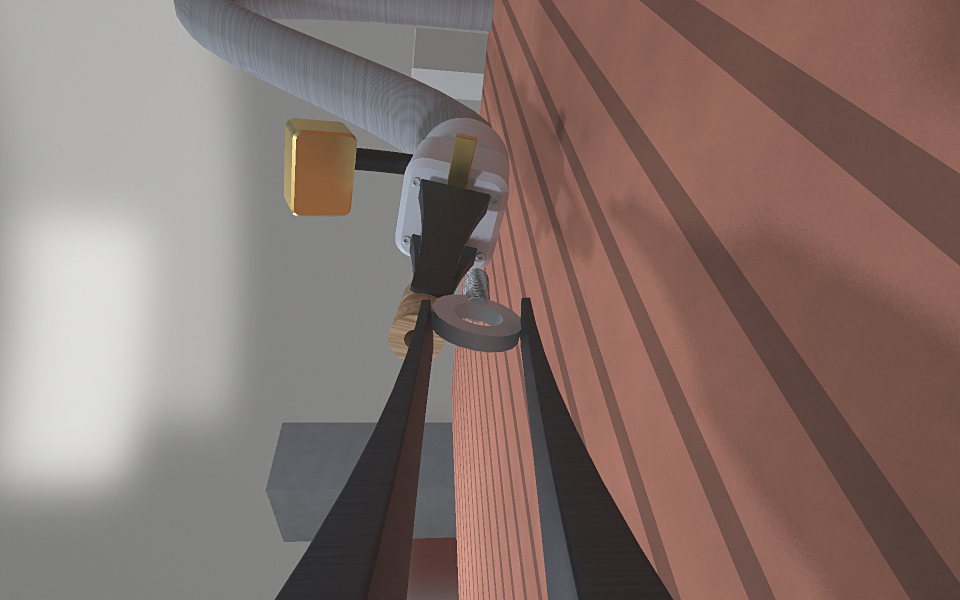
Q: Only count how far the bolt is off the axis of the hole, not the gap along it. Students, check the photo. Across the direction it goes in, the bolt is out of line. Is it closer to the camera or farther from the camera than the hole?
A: Closer
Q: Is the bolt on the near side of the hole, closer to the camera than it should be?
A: Yes
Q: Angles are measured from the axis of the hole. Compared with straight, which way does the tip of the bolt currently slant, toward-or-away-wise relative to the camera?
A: Away from the camera
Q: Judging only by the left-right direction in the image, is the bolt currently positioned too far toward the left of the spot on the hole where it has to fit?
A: No
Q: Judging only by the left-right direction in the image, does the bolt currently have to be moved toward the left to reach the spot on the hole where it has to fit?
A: Yes
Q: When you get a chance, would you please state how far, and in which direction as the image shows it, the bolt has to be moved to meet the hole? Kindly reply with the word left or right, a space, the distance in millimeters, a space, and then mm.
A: left 16.3 mm
